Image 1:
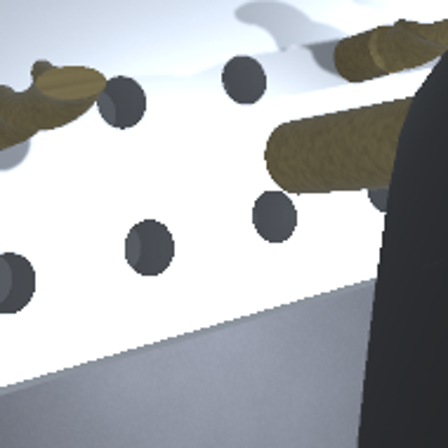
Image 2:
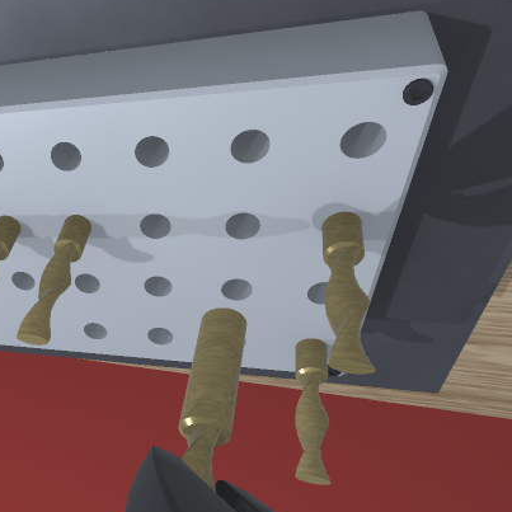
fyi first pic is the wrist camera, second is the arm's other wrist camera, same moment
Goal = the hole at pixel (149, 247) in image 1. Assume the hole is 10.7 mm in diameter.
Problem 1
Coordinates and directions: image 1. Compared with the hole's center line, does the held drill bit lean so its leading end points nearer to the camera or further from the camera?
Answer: Nearer
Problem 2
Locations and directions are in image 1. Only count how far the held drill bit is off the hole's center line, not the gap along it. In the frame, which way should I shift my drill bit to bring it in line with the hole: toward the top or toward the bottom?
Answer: bottom
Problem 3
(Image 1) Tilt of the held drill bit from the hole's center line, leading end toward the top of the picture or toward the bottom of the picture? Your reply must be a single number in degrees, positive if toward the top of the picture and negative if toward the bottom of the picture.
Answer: 1
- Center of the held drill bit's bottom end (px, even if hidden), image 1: [292, 158]
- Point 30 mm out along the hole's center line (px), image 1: [212, 247]
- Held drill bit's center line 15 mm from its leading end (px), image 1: [349, 149]
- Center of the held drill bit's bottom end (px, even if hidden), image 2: [224, 320]
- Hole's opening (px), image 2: [250, 146]
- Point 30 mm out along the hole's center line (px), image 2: [243, 205]
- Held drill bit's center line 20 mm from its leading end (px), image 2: [213, 381]
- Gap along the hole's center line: 61.1 mm
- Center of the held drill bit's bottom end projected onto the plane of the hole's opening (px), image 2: [240, 183]
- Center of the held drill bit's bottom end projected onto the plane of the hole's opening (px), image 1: [145, 183]
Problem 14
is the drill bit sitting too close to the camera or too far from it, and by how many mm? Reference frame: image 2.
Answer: too far from the camera, 12.1 mm
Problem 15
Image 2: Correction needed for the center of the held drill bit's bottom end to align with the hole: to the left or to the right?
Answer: Right
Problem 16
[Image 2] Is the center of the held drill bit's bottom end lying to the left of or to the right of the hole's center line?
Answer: Left
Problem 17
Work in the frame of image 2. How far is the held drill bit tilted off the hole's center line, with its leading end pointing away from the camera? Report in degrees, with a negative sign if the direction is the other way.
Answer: 1
